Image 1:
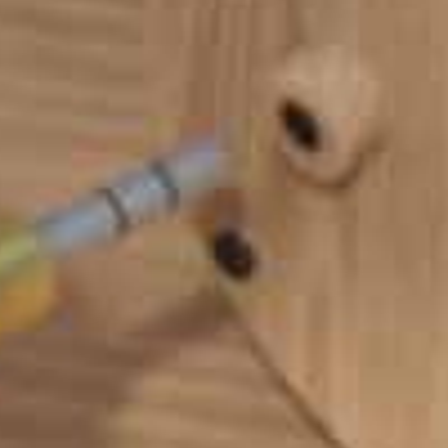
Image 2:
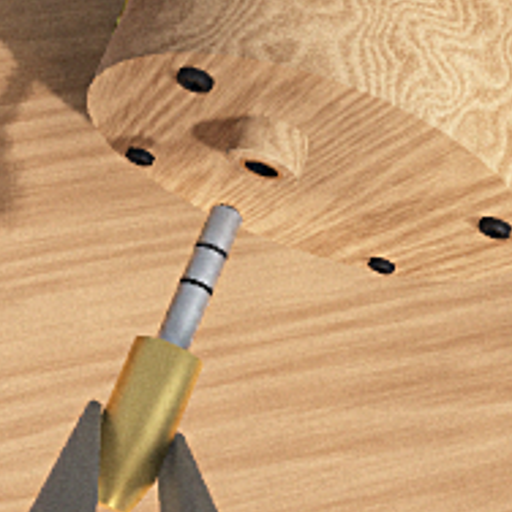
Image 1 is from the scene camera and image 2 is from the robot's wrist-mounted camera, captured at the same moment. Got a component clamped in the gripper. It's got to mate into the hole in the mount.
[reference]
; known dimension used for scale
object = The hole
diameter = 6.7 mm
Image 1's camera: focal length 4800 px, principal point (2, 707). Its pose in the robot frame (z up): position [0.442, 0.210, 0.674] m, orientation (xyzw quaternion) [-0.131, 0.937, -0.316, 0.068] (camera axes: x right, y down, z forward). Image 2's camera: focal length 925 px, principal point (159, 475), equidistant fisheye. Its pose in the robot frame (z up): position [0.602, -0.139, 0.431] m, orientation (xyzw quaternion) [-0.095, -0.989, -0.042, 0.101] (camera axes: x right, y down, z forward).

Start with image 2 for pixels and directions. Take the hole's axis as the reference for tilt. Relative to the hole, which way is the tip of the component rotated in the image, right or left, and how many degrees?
Right, 1.9 degrees
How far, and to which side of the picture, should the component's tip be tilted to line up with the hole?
1.9° to the left
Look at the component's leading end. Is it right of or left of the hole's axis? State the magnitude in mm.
2.9 mm left
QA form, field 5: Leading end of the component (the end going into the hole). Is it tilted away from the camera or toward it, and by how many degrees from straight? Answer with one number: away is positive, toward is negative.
6.8°
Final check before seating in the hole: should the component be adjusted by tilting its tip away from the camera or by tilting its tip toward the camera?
It should be adjusted by tilting its tip 6.8° toward the camera.
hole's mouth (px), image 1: (300, 126)
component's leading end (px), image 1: (218, 156)
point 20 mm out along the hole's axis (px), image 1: (175, 213)
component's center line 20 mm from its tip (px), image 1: (86, 225)
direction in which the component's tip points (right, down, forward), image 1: [0.78, -0.45, 0.44]
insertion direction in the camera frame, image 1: [0.74, -0.55, 0.38]
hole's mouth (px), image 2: (261, 169)
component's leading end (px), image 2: (228, 210)
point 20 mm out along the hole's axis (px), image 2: (225, 263)
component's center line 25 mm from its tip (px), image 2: (179, 327)
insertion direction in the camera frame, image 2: [0.35, -0.94, 0.01]
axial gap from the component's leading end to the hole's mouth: 10.3 mm
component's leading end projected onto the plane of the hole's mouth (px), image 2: (247, 162)
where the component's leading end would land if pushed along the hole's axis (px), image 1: (282, 112)
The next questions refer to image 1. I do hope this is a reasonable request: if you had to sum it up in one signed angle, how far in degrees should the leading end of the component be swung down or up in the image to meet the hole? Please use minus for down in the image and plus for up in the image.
+6.2°
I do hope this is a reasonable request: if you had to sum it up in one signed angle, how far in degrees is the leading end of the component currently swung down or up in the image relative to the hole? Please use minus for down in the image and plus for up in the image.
-6.2°
